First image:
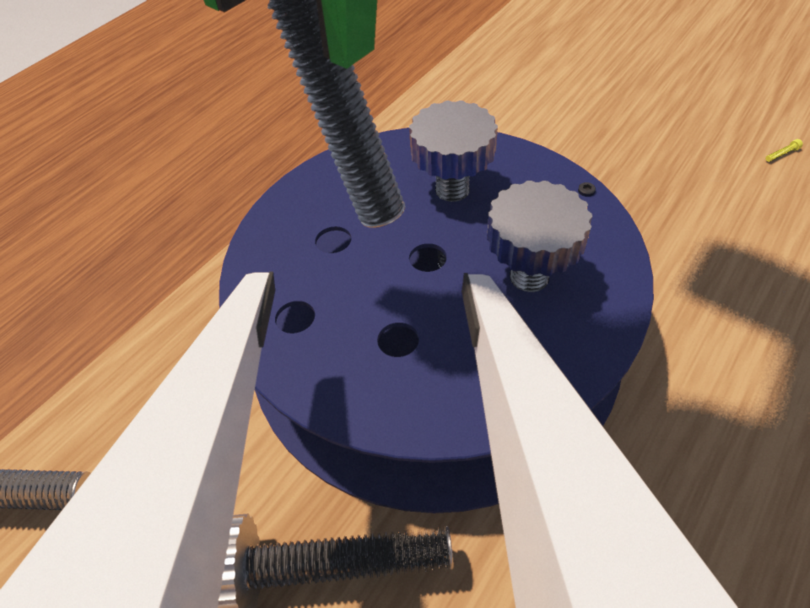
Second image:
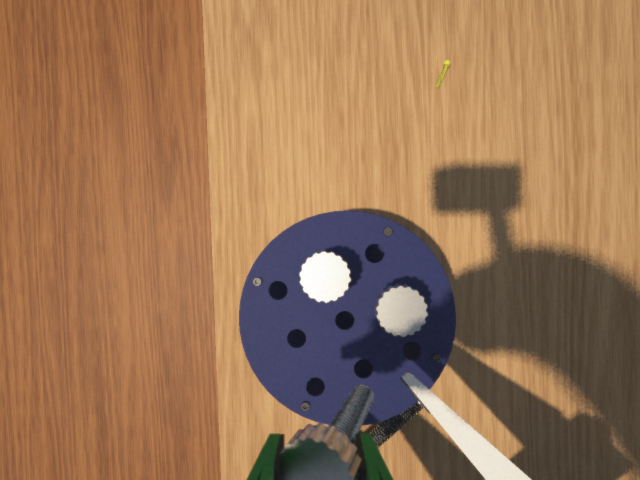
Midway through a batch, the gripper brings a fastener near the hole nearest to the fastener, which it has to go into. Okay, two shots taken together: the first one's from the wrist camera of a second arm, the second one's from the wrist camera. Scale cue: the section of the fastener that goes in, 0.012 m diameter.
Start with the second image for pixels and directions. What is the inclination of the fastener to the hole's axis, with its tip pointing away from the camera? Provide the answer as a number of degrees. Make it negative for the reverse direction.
4

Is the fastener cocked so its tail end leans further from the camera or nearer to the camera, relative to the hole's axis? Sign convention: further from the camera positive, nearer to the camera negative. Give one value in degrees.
-4

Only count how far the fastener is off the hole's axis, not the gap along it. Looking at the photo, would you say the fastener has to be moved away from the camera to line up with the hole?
Yes

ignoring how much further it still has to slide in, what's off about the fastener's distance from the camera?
it's too close

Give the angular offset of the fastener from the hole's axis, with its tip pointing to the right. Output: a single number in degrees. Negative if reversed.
19

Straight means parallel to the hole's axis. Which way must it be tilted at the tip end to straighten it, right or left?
left
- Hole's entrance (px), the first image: (398, 339)
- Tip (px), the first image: (383, 214)
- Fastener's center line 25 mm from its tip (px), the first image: (345, 121)
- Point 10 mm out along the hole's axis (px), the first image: (395, 319)
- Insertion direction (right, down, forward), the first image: [0.05, 0.60, 0.79]
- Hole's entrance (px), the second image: (363, 369)
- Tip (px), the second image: (363, 395)
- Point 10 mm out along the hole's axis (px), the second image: (364, 375)
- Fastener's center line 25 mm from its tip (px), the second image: (349, 419)
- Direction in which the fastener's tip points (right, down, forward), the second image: [0.36, -0.01, 0.93]
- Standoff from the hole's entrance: 46.1 mm
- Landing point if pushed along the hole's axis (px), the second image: (356, 362)
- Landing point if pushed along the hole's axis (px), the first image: (395, 323)

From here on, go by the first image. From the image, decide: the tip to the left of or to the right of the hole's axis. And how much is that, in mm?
0.3 mm left

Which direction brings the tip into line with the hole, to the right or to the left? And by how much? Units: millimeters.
0.3 mm right
